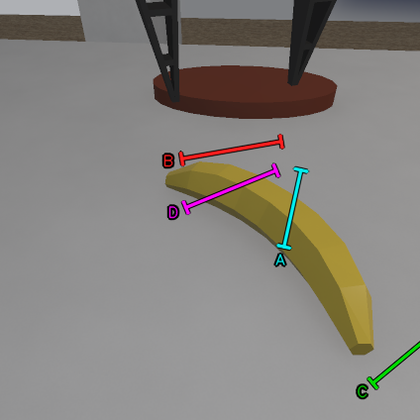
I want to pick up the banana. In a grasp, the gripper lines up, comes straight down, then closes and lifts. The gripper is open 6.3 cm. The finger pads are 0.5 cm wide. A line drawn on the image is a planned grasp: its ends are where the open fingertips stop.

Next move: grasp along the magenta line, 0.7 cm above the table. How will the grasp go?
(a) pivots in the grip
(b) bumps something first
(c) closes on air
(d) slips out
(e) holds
e
